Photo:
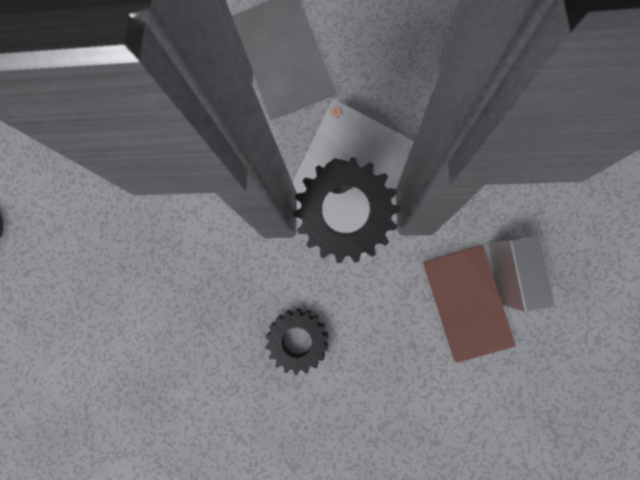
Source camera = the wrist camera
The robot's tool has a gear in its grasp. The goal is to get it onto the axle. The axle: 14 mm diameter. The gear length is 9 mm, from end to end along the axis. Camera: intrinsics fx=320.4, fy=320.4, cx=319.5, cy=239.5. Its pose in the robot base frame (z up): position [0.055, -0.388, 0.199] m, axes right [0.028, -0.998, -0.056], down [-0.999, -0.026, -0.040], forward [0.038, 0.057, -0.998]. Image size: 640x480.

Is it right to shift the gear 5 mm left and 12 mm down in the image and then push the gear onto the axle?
Not yet. That move goes the wrong way. Swing the gear's tail end 7° left, pivoting on its leading end. Shift the gear 5 mm left and 12 mm up in the image. Then guide it straight on.
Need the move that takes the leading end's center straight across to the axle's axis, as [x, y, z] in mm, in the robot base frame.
[11.8, 4.8, 2.4]
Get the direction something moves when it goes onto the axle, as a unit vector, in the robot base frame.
[0.25, -0.13, -0.96]
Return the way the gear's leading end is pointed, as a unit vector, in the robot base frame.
[0.22, -0.01, -0.98]
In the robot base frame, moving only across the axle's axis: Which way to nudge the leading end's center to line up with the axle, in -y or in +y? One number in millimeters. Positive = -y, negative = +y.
-5
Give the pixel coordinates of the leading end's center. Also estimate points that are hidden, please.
(345, 209)
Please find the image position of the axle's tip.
(337, 176)
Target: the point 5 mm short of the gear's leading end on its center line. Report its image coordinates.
(345, 210)
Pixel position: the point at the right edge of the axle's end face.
(351, 176)
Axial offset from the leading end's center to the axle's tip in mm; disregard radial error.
Unclear from nearly end-on: roughly 0 to 14 mm. A look from the side would help.
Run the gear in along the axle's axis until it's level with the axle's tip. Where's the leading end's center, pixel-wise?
(348, 206)
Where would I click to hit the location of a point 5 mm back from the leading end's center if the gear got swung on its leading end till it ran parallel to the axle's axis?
(344, 211)
